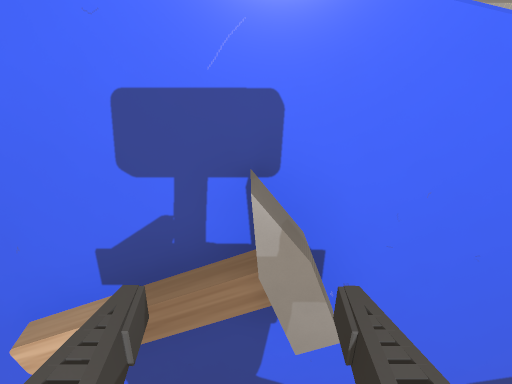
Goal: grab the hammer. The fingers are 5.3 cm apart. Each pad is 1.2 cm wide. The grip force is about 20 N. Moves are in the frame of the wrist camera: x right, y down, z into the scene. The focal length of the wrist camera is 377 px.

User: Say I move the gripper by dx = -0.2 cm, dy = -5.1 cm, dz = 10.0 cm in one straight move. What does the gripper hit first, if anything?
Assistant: Nothing
